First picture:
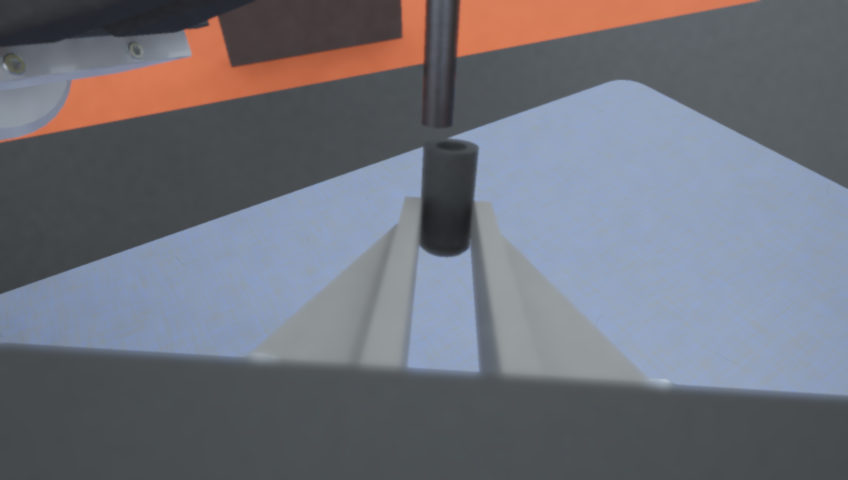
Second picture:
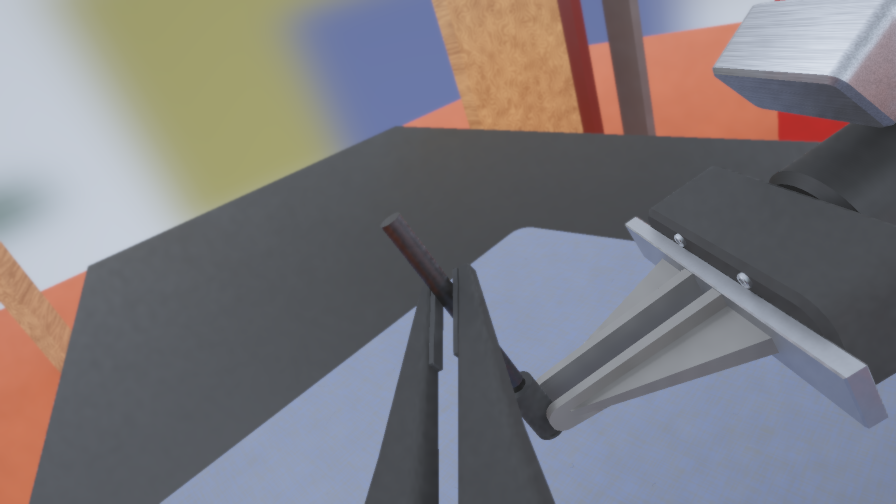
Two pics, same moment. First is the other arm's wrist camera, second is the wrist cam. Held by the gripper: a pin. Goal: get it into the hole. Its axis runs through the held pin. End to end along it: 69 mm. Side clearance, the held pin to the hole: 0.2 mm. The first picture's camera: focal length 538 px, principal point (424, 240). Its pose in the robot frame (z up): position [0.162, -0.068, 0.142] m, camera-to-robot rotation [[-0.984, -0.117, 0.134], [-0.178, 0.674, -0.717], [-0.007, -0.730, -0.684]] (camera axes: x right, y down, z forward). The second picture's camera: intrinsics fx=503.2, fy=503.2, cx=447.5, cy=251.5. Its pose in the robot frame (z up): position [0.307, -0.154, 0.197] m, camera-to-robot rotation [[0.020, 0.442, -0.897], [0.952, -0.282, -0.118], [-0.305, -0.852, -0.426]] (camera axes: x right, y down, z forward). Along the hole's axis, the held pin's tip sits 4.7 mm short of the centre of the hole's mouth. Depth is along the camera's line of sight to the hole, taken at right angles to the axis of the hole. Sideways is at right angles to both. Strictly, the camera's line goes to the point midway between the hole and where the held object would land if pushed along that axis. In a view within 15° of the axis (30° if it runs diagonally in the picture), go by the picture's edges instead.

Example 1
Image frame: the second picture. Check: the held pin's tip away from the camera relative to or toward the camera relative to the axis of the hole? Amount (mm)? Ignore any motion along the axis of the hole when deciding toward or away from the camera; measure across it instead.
3.3 mm toward
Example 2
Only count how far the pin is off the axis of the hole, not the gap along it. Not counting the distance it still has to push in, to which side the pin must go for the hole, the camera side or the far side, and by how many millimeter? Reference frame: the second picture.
To the far side, 3.3 mm.
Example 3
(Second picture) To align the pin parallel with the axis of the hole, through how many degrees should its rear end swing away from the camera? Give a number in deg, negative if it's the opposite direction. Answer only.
1.0
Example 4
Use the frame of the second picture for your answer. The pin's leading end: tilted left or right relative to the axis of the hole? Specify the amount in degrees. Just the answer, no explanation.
1.9° left
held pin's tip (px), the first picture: (437, 123)
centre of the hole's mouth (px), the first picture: (451, 145)
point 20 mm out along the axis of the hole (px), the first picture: (458, 45)
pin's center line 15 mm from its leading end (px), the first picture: (440, 47)
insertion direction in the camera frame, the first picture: [-0.05, 0.90, 0.43]
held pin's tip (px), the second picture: (513, 380)
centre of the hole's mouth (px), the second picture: (516, 385)
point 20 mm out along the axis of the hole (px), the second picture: (484, 346)
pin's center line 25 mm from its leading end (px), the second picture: (473, 328)
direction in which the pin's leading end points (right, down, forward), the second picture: [0.55, 0.74, 0.38]
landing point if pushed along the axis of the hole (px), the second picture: (521, 389)
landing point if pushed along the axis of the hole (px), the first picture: (435, 146)
